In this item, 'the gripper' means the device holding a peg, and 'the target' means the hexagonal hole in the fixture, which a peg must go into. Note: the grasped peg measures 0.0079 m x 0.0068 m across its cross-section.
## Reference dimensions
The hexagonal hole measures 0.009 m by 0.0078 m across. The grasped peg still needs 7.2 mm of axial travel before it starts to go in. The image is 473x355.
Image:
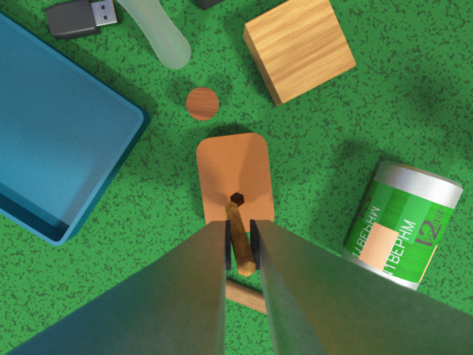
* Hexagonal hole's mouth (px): [237, 199]
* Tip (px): [230, 207]
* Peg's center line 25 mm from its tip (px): [236, 230]
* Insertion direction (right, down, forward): [-0.02, -0.15, 0.99]
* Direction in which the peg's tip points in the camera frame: [-0.13, -0.35, 0.93]
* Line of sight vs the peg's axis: 27°
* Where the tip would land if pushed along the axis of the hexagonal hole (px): [230, 204]
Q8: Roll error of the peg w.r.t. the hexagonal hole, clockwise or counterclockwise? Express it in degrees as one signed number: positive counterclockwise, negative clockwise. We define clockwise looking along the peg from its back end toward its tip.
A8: -6
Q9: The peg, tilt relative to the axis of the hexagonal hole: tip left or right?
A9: Left
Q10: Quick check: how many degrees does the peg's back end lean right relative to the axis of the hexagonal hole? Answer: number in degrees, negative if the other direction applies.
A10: 6
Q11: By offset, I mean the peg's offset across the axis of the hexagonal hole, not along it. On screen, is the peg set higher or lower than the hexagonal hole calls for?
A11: lower
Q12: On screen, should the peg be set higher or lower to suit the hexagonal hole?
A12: higher
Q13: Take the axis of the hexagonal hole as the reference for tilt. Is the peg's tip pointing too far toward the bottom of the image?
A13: No
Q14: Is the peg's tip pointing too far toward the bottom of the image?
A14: No
